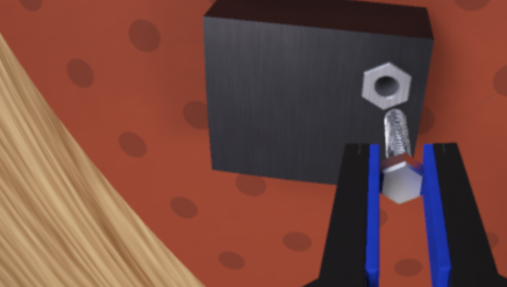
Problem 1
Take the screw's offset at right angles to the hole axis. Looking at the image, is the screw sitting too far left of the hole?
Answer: No
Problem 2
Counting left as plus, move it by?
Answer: 2.4 mm
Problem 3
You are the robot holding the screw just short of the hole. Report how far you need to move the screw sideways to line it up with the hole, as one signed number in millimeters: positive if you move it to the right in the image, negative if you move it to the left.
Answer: -2.4 mm
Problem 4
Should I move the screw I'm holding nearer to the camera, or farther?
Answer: I should move it nearer.
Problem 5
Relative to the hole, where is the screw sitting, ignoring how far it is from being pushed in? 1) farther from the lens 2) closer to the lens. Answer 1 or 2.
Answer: 1
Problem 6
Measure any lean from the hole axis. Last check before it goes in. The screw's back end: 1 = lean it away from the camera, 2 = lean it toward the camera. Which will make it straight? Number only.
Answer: 1
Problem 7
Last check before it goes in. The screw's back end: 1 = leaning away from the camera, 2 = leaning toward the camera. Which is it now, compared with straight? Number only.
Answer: 2
